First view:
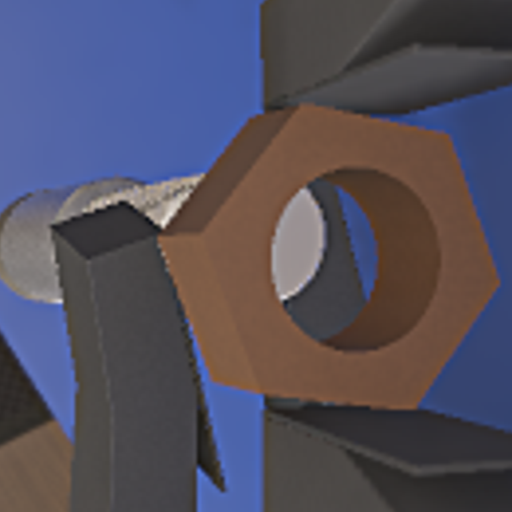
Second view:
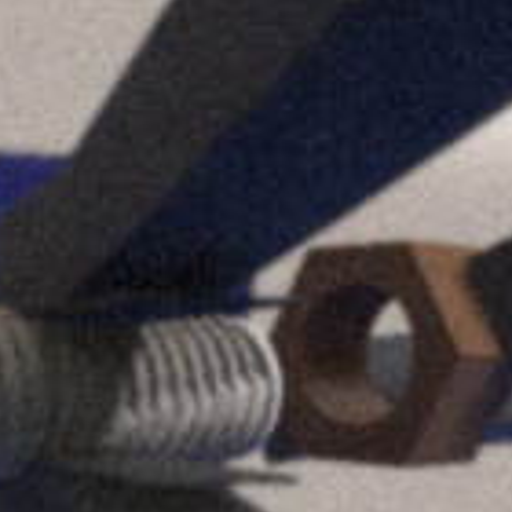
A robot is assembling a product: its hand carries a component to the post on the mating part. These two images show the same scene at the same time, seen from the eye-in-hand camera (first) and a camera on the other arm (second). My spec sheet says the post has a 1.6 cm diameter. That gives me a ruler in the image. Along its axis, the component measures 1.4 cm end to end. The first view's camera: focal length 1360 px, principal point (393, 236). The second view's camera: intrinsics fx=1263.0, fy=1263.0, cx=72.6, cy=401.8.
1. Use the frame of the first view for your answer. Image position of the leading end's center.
(301, 259)
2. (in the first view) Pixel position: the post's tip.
(263, 235)
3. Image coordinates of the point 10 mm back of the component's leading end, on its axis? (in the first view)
(342, 259)
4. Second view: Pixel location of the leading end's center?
(353, 353)
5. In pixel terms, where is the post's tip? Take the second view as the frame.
(229, 389)
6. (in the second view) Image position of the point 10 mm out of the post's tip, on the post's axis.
(291, 388)
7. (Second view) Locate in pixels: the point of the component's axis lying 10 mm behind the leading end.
(405, 354)
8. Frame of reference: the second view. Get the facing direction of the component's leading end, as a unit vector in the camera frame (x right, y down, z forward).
[-0.78, 0.01, -0.63]
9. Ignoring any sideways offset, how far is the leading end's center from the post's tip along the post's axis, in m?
0.0190 m
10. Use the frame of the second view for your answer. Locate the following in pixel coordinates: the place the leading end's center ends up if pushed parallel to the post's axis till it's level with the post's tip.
(240, 352)
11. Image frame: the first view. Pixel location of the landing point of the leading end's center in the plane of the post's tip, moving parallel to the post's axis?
(236, 260)
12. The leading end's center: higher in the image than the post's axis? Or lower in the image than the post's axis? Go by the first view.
Lower
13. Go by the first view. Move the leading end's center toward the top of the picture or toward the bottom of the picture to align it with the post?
Up
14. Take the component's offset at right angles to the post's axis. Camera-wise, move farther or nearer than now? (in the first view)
Farther
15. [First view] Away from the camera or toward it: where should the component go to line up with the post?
Away from it
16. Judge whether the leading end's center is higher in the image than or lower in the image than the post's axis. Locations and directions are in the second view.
Higher
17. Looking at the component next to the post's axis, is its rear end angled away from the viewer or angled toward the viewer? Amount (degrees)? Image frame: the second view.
0 degrees
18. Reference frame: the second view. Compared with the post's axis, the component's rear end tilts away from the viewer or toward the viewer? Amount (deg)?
0 degrees
